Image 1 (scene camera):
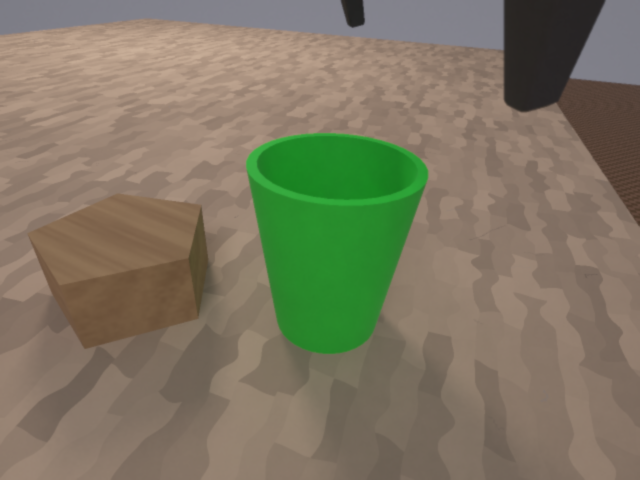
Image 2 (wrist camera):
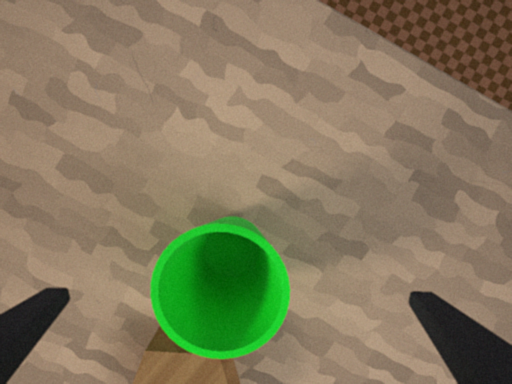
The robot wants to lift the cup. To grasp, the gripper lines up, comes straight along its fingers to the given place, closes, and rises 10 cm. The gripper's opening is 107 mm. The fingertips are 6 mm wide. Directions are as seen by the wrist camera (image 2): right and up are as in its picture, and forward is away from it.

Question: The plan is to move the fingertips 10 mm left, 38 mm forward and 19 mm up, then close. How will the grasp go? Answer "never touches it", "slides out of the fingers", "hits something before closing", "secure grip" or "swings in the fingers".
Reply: slides out of the fingers

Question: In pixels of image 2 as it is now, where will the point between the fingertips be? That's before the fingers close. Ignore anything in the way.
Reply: (220, 223)
